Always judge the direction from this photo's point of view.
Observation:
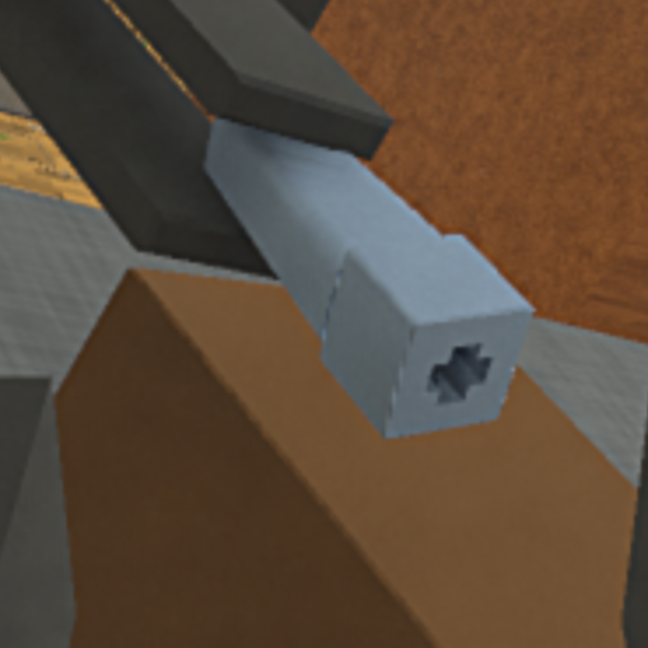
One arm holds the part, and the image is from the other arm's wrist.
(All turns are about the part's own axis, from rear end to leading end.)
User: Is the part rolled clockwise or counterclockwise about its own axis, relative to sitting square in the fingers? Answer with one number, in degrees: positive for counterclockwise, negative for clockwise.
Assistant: +20
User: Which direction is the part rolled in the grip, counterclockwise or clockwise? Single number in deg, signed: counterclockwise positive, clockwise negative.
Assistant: +20
